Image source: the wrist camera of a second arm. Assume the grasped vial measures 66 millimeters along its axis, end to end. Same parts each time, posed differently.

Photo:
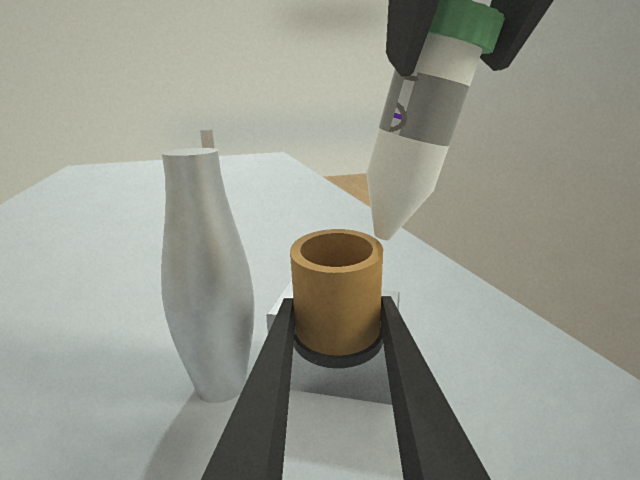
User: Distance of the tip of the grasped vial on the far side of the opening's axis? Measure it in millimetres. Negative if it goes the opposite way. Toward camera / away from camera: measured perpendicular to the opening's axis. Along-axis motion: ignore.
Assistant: +6.2

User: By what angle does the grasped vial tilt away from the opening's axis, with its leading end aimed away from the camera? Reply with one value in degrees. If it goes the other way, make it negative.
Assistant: -5.6
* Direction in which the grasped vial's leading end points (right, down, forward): [-0.22, 0.90, 0.37]
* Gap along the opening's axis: 1.3 mm

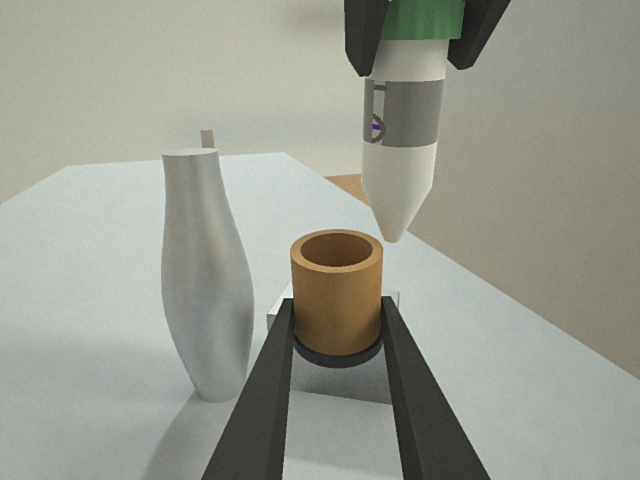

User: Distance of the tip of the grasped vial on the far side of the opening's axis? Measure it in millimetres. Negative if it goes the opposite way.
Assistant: +7.0

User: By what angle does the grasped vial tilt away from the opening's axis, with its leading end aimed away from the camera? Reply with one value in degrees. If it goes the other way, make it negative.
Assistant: +0.4
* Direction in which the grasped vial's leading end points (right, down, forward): [0.01, 0.89, 0.46]
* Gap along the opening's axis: 0.2 mm

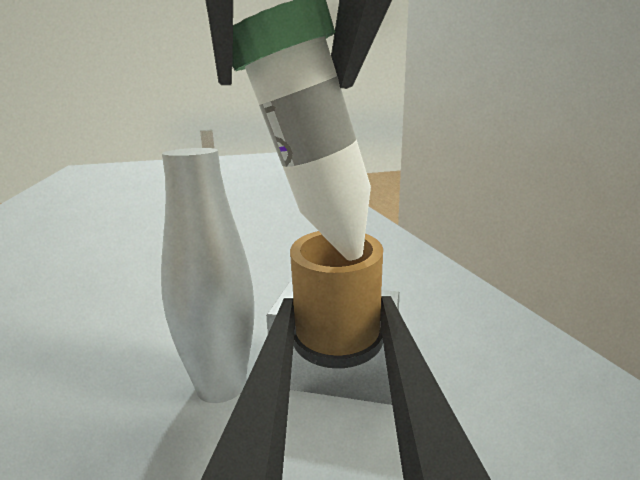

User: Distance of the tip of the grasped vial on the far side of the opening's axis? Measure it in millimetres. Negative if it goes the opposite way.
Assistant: -6.4

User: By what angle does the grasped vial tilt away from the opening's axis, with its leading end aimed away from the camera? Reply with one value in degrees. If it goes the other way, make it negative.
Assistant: -3.0
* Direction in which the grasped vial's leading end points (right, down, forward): [0.32, 0.87, 0.36]
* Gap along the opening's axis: 0.9 mm

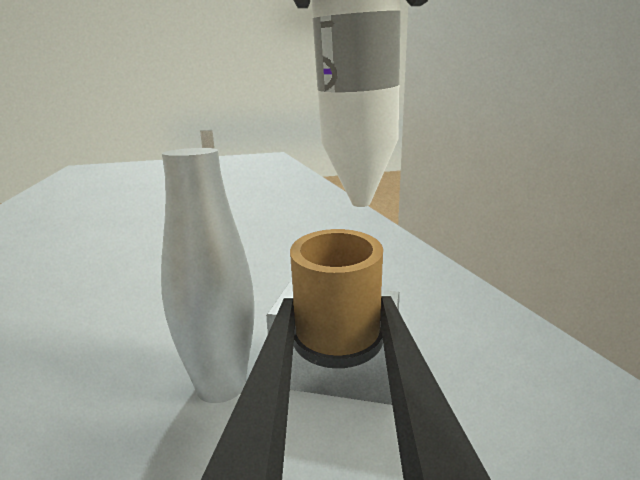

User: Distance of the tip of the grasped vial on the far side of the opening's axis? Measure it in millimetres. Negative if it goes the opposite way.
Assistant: -0.3

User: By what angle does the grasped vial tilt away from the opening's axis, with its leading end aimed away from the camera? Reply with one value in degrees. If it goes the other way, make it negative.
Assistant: +0.2
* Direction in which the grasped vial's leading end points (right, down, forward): [0.07, 0.89, 0.45]
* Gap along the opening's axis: 15.0 mm

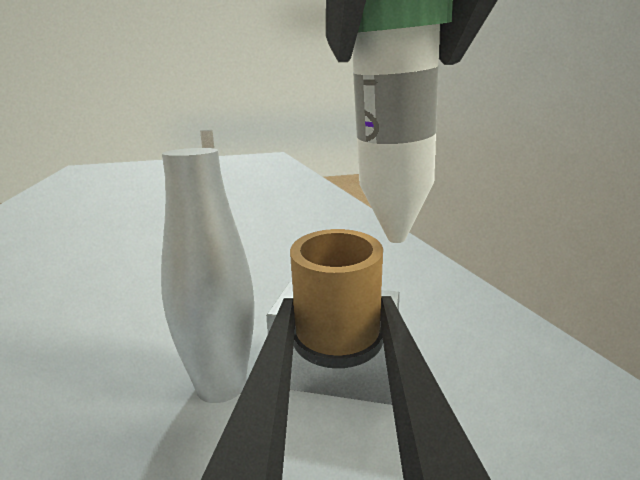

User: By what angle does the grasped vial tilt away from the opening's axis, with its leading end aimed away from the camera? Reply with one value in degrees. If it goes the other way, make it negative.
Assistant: +1.8
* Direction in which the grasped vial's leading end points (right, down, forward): [0.10, 0.88, 0.47]
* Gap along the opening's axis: 3.0 mm

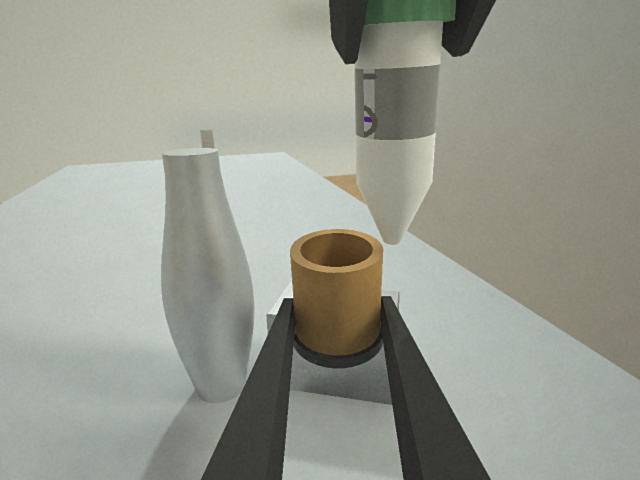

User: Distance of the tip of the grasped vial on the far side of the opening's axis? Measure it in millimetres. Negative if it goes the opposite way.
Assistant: -1.0

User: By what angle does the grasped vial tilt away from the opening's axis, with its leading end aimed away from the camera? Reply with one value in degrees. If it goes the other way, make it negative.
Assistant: -0.9
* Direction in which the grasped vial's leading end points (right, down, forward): [0.05, 0.90, 0.43]
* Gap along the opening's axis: 3.5 mm

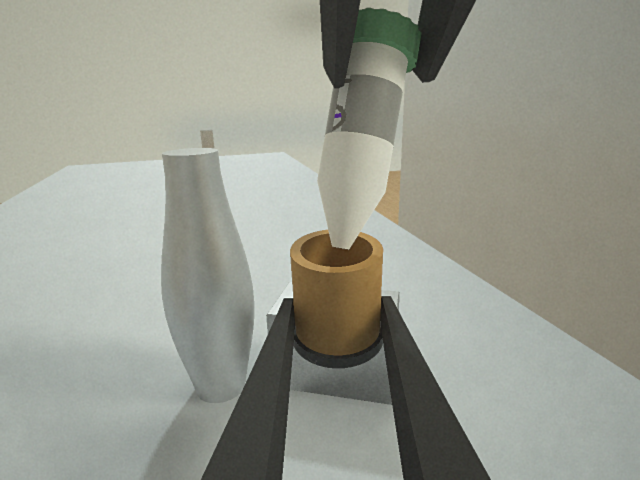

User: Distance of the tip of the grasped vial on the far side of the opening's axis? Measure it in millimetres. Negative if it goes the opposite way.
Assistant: -3.0

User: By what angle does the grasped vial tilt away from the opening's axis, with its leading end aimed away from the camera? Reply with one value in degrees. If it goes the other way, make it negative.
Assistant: -26.7
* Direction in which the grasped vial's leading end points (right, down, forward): [-0.17, 0.99, 0.01]
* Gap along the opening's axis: 1.8 mm

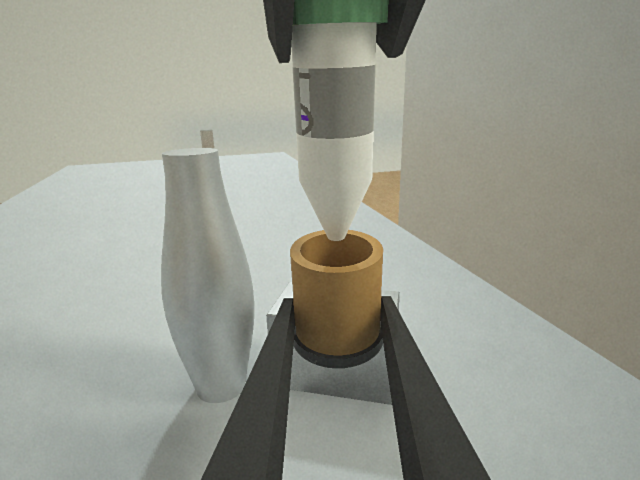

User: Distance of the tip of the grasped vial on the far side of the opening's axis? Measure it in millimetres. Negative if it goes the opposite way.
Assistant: 0.0

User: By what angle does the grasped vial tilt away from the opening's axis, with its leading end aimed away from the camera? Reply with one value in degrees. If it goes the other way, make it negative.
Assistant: 0.0
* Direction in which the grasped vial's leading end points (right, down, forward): [0.03, 0.89, 0.45]
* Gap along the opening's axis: 4.0 mm
